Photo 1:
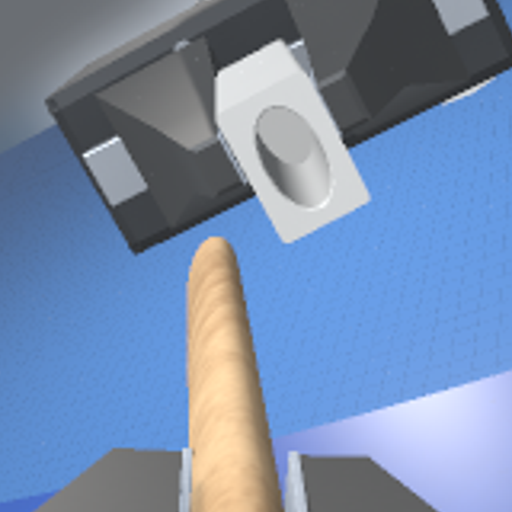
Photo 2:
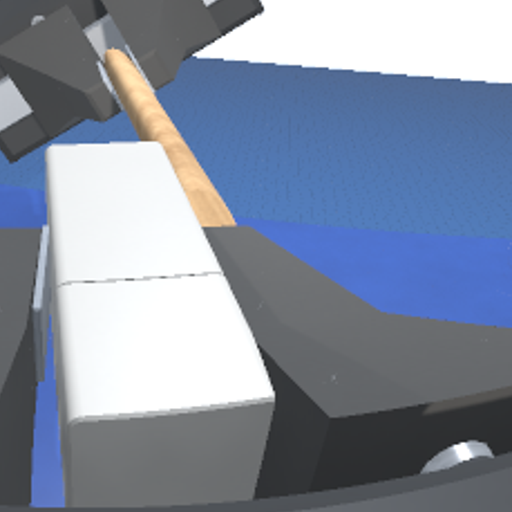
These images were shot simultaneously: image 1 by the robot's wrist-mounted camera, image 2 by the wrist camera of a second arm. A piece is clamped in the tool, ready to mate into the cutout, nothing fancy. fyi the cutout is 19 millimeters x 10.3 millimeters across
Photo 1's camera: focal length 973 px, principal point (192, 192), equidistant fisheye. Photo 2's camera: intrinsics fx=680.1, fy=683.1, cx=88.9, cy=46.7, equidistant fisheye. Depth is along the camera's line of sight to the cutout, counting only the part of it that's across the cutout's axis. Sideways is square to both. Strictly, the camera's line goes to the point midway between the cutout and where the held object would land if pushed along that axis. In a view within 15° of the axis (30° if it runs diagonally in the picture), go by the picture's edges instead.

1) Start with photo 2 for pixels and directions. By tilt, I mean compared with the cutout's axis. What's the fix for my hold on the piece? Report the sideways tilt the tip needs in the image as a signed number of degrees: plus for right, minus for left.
-2°
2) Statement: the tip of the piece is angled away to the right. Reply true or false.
true
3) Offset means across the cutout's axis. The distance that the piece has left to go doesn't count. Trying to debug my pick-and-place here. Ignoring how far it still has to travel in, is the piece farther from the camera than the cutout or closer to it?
Farther
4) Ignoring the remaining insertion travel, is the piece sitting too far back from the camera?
Yes.
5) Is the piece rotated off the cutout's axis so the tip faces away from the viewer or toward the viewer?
away
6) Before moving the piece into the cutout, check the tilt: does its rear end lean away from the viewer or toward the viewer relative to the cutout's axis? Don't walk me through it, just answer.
toward
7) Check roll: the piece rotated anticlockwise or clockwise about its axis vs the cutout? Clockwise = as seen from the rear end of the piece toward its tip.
clockwise
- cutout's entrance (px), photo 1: (294, 158)
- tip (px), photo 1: (213, 287)
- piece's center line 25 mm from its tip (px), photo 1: (218, 342)
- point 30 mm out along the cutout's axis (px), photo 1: (311, 205)
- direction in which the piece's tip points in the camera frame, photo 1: [-0.01, -0.20, 0.98]
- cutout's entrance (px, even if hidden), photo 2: (103, 221)
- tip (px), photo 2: (210, 224)
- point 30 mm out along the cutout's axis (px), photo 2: (86, 145)
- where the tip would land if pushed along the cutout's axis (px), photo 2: (230, 264)
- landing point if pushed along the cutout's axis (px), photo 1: (213, 260)
